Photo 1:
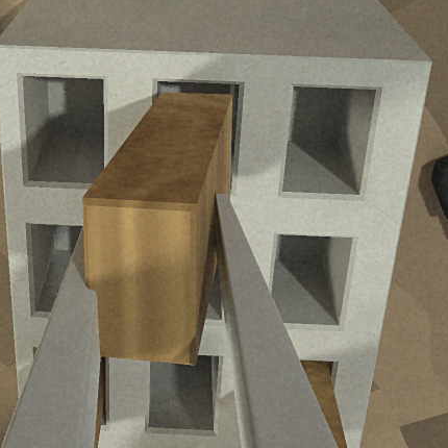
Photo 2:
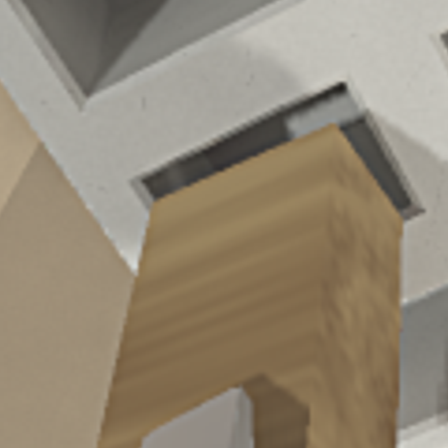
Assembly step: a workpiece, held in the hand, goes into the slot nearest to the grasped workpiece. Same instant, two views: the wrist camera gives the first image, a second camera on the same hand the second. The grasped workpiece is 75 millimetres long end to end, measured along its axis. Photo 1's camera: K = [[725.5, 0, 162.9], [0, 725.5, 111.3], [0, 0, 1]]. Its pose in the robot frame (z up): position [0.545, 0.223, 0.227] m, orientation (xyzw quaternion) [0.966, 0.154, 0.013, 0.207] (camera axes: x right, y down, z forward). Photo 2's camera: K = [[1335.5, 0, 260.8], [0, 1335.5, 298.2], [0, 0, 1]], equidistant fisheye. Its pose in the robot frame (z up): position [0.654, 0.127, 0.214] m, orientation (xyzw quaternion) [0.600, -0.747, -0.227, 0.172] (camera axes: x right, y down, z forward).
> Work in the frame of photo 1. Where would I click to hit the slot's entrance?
[195, 138]
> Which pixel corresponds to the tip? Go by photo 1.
[196, 145]
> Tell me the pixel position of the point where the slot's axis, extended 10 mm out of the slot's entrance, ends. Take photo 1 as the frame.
[195, 156]
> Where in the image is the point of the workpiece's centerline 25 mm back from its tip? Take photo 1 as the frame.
[183, 178]
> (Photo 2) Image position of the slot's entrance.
[277, 196]
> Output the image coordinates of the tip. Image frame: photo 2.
[277, 206]
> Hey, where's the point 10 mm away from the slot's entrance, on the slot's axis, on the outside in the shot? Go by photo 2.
[277, 234]
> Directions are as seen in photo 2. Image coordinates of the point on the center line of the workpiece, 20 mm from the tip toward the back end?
[263, 314]
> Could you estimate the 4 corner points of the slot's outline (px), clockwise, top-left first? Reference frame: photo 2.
[139, 184], [344, 84], [414, 209], [216, 299]
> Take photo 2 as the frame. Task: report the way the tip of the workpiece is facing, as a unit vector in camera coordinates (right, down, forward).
[0.09, -0.69, 0.72]
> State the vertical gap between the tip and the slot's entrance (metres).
0.0032 m
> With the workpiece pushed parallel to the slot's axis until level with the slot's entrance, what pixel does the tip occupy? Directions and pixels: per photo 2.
[277, 194]
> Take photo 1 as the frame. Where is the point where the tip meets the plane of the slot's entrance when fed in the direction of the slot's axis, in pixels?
[196, 139]
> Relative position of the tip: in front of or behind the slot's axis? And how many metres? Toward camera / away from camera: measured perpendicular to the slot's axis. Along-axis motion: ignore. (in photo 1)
behind, 0.0002 m
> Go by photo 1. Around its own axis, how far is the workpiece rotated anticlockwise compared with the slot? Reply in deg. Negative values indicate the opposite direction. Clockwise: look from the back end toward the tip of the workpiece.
3
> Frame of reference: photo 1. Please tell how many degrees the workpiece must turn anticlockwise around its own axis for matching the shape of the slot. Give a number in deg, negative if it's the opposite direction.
-3
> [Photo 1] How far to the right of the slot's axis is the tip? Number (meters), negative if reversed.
0.0003
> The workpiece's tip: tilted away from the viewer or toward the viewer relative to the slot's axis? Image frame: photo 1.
away
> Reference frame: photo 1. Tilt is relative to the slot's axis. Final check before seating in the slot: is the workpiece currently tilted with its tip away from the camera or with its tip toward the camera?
It is tilted with its tip 10° away from the camera.
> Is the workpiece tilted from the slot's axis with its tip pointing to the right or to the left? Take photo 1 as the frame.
right
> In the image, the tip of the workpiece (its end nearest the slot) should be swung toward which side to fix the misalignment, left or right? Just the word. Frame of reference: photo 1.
left
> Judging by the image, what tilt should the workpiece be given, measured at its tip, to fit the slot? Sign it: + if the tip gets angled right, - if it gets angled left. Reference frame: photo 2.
-4°
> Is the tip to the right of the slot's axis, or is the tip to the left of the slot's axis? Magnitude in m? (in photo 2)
0.0000 m
